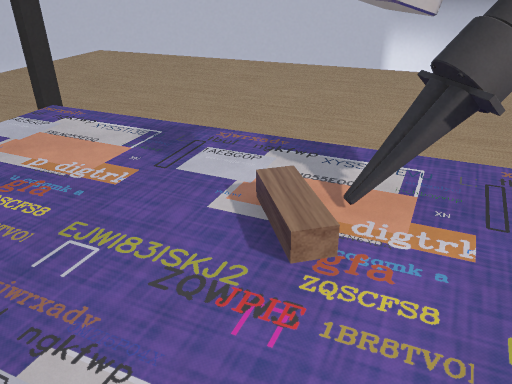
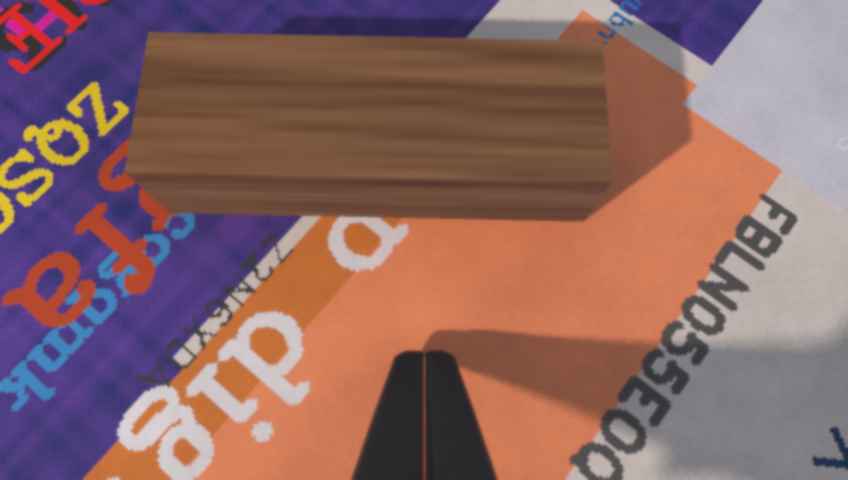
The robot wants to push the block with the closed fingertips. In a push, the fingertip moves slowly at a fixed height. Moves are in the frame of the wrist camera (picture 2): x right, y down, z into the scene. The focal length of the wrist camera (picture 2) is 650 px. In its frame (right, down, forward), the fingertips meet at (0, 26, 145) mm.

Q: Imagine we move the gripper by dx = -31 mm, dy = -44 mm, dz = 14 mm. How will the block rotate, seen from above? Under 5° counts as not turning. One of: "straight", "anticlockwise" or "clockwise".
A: clockwise
